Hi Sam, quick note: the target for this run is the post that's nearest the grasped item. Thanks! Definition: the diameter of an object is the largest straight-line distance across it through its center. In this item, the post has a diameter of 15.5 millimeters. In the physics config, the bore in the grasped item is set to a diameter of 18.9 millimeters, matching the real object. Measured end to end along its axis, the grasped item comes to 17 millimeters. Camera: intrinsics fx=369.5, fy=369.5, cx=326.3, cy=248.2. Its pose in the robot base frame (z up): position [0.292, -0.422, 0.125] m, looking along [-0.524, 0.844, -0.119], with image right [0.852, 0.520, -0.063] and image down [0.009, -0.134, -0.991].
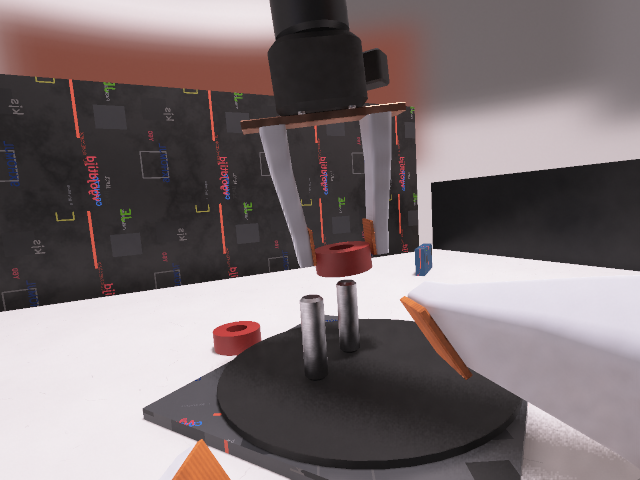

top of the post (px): [346, 281]
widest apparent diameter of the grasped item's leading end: 56 px
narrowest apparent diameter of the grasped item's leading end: 13 px
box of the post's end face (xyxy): [338, 279, 353, 282]
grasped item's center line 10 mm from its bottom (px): [342, 256]
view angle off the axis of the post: 78°
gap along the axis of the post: 9 mm
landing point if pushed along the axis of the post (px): [345, 281]
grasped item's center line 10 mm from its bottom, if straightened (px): [343, 256]

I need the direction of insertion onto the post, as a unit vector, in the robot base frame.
[0.00, 0.00, -1.00]

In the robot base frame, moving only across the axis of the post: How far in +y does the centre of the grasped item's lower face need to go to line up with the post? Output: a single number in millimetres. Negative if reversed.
0

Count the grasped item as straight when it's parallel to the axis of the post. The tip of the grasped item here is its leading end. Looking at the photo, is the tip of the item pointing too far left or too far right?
It's pointing too far right.

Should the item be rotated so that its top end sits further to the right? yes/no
yes

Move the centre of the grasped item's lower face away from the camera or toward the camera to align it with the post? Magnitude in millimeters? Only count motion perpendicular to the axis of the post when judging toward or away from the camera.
Hard to tell from this view: somewhere between 7 mm toward and 9 mm away. A closer look or another angle would help.

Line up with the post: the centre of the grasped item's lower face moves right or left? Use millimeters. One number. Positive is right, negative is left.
1

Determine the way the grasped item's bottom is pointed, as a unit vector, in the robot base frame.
[0.04, 0.09, -1.00]

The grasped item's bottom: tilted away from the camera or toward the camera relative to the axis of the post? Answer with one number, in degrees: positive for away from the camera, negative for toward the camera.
4

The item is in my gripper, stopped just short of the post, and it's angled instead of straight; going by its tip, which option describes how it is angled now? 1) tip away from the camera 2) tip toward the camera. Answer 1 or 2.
1

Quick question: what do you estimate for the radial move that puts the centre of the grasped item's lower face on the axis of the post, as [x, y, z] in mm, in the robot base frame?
[0.8, 0.2, 0.0]
